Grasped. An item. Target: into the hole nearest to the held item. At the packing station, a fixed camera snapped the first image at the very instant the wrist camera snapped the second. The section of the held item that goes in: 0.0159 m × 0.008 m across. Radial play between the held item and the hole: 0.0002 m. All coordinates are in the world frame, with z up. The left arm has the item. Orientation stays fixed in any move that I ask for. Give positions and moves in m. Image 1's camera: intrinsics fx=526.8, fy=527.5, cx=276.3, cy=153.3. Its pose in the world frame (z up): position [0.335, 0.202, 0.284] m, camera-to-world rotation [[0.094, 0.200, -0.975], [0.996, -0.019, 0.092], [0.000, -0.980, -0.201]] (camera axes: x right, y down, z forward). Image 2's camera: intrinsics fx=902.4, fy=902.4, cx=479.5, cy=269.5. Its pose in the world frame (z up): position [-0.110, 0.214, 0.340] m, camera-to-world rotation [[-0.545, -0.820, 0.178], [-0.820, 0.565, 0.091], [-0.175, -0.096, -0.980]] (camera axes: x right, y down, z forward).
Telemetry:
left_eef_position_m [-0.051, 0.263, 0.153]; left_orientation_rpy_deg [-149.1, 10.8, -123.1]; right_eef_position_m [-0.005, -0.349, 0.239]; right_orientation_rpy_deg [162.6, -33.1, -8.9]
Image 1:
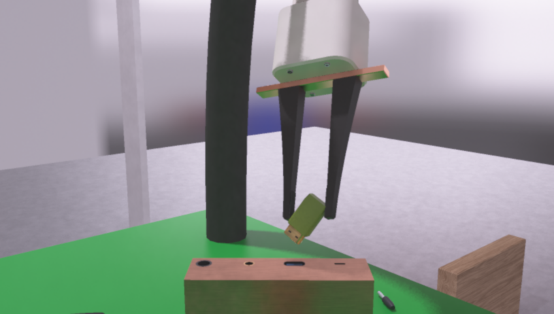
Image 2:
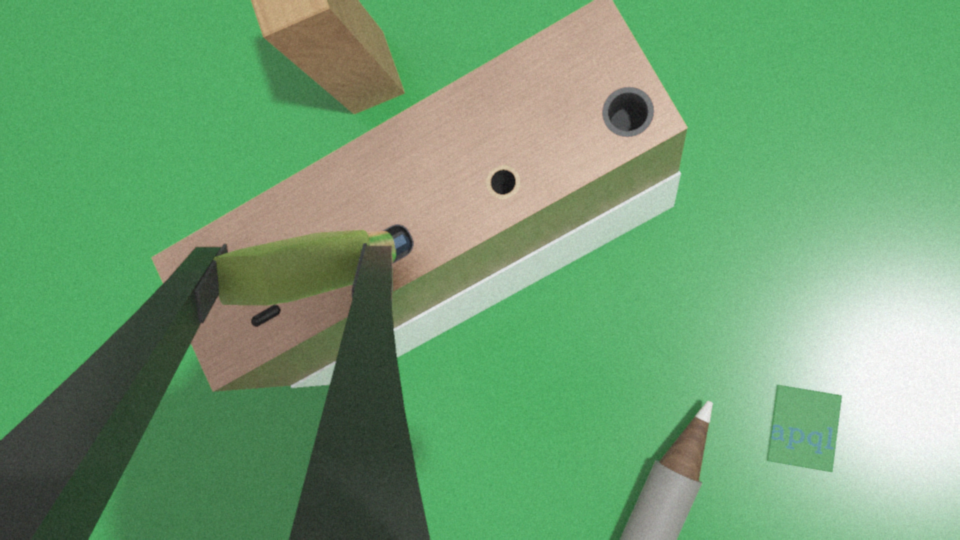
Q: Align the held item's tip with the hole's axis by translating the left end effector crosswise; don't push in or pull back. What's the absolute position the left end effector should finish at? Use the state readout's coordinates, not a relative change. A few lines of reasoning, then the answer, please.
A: Now at [-0.051, 0.263, 0.153]
Move by [0.004, 0.002, 0.000]
x: -0.051 + 0.004 = -0.047
y: 0.263 + 0.002 = 0.265
z: 0.153 + 0.000 = 0.153
Answer: [-0.047, 0.265, 0.153]
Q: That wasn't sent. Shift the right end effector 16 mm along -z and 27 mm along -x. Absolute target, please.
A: [-0.032, -0.349, 0.223]
